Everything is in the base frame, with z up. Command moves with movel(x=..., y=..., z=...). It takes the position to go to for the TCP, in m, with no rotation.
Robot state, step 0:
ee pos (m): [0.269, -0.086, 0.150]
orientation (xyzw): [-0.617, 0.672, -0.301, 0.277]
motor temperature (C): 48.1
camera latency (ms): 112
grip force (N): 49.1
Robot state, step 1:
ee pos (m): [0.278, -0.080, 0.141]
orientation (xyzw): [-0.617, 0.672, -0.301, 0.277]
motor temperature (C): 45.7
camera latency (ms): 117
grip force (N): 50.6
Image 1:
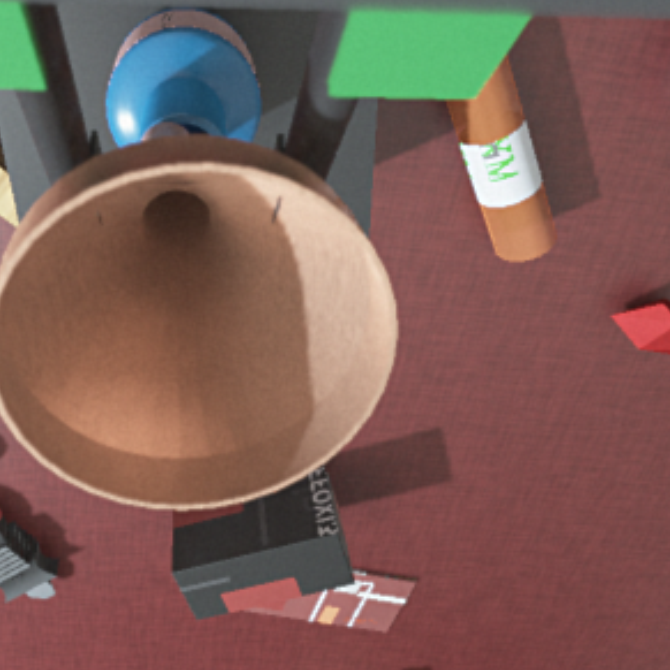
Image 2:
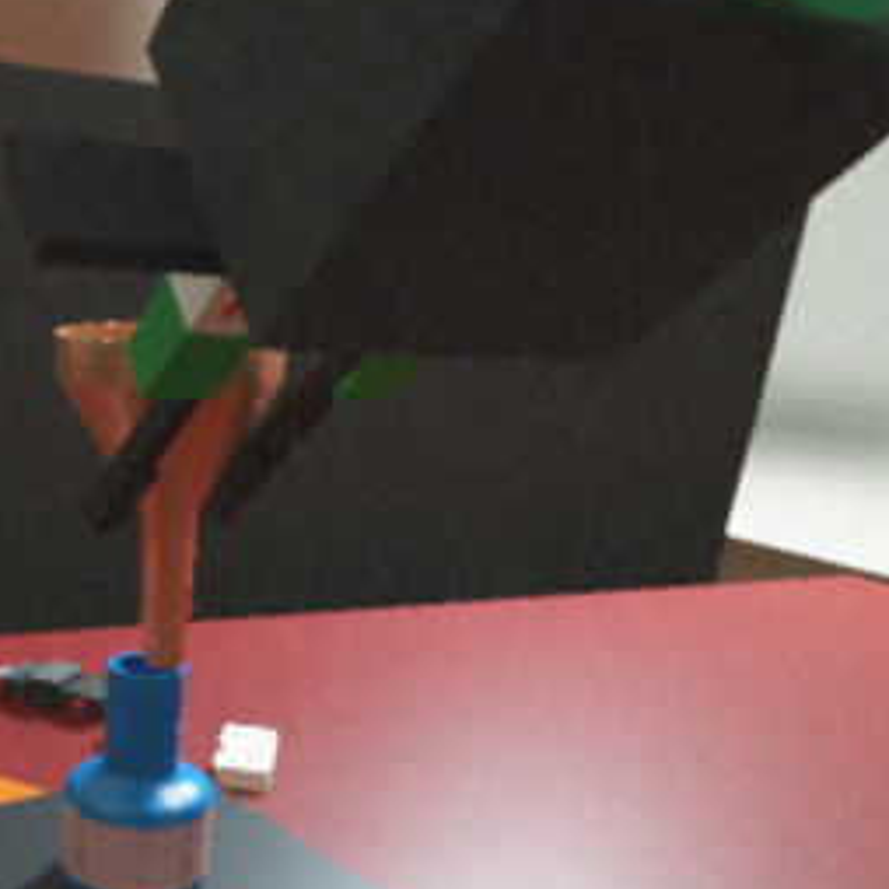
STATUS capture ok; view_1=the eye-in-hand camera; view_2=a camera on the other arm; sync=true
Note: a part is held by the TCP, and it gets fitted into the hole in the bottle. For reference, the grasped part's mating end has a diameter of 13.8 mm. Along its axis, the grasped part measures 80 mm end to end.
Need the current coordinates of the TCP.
[0.278, -0.080, 0.141]
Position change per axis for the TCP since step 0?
[0.009, 0.006, -0.009]
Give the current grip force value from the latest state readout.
50.6 N
